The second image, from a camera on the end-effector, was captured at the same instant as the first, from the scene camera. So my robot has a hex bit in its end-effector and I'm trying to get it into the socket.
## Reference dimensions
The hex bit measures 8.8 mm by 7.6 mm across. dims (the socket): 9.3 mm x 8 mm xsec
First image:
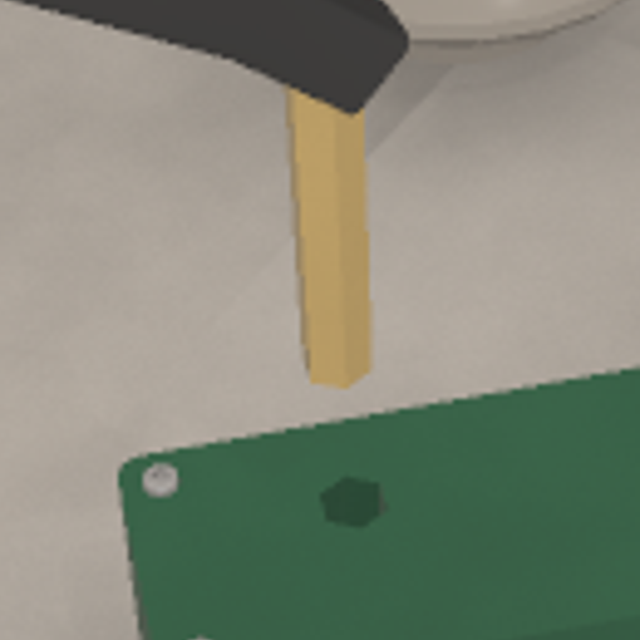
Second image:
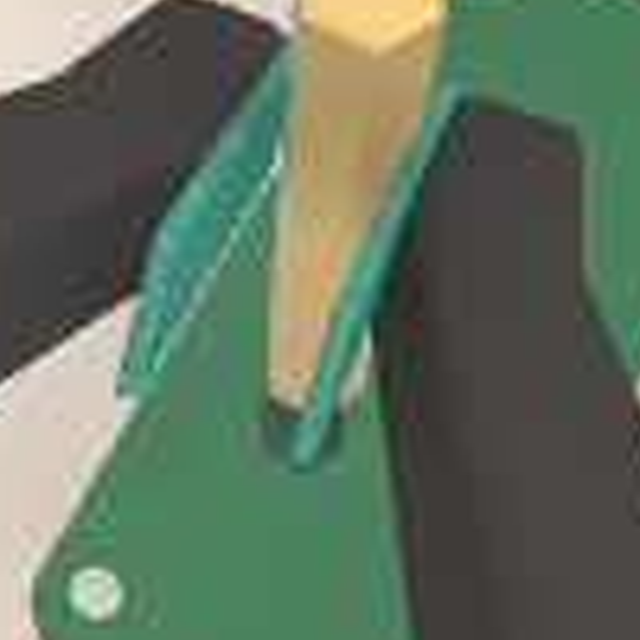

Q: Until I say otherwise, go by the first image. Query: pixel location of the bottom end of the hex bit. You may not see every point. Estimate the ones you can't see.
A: (337, 367)
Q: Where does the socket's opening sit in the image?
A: (353, 502)
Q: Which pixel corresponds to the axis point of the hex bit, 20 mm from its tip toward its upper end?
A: (331, 238)
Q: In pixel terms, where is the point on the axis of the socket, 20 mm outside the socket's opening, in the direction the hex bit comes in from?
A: (351, 393)
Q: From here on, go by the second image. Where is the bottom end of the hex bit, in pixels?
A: (315, 369)
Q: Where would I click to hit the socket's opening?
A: (303, 426)
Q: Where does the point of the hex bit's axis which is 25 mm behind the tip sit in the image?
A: (327, 275)
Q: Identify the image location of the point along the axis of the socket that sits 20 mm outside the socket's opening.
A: (319, 368)
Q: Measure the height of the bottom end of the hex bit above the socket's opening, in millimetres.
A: 25.0
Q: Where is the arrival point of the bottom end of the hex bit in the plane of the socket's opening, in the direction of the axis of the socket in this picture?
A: (295, 441)
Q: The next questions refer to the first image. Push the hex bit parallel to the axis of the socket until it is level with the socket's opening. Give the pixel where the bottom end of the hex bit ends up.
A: (340, 504)
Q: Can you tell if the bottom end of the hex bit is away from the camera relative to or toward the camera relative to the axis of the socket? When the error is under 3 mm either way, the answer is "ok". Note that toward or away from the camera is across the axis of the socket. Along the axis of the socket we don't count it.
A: ok
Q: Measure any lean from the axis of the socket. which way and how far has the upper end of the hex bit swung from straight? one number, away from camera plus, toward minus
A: +2°
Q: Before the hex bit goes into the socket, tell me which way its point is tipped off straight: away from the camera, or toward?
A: Toward
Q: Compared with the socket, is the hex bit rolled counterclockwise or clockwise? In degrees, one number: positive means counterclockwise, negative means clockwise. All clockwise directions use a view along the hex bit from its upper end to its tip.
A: 2
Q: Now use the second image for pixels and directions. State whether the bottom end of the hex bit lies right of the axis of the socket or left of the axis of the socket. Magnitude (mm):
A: 0.7 mm left
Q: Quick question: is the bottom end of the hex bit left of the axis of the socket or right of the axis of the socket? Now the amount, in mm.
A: 0.7 mm left
